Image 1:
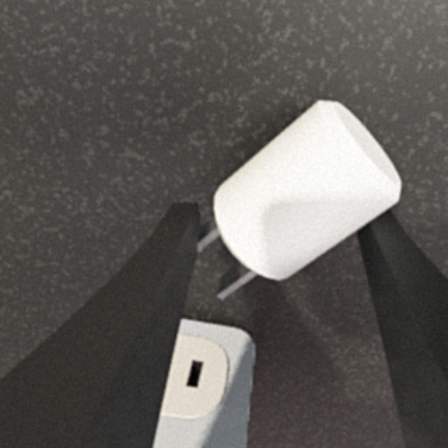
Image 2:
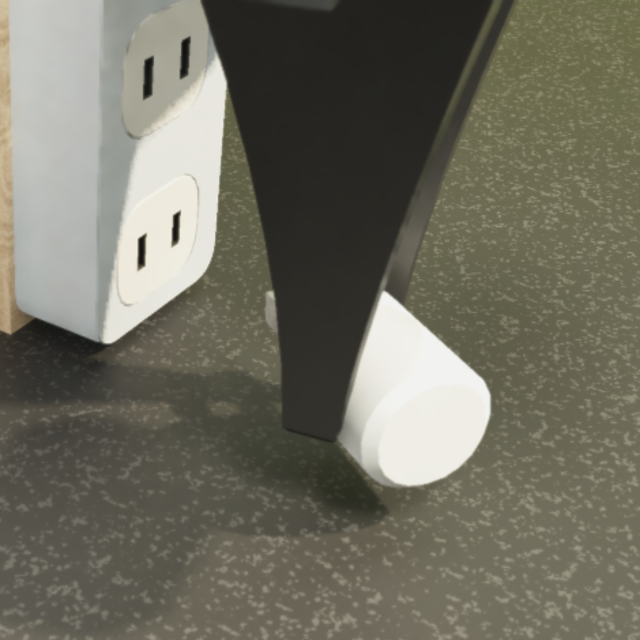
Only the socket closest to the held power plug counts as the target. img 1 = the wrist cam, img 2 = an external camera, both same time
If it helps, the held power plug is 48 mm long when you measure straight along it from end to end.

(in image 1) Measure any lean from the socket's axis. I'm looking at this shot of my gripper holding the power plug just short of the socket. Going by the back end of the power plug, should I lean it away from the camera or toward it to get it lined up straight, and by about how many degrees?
Away from the camera, 7°

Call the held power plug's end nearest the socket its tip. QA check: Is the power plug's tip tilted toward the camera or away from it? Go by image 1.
The tip is tilted 7° away from the camera.

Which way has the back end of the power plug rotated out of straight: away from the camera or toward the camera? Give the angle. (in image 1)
Toward the camera, 7°

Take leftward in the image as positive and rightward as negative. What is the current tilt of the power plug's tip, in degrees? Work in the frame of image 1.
34°

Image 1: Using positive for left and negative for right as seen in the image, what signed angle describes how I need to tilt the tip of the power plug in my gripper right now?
-34°

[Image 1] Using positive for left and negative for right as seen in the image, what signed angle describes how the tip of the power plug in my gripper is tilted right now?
34°

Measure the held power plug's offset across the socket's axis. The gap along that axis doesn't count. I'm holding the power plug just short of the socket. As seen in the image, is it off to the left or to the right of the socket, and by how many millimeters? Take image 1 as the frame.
To the right, 4 mm

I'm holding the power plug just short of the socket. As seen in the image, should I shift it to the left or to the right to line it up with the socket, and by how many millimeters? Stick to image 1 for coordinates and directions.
To the left, 4 mm
